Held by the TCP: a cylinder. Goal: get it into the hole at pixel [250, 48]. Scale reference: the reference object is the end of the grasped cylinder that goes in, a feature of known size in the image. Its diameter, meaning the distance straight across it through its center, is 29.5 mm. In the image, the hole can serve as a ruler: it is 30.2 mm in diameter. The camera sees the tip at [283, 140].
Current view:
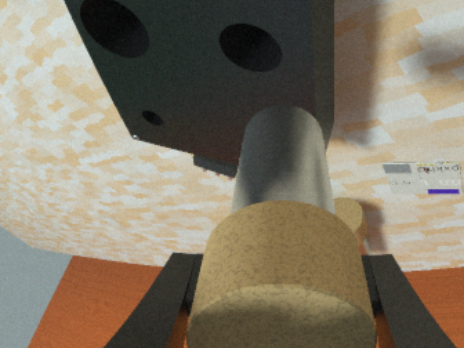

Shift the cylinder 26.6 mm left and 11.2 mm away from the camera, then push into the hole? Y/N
No. Swing the cylinder's tail end 5 degrees left and 33 degrees away from the camera, pivoting on its tip. Then make that move, and guide it straight in.
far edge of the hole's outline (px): [243, 68]
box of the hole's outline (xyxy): [219, 23, 282, 72]
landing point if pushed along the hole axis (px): [312, 55]
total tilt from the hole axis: 33 degrees
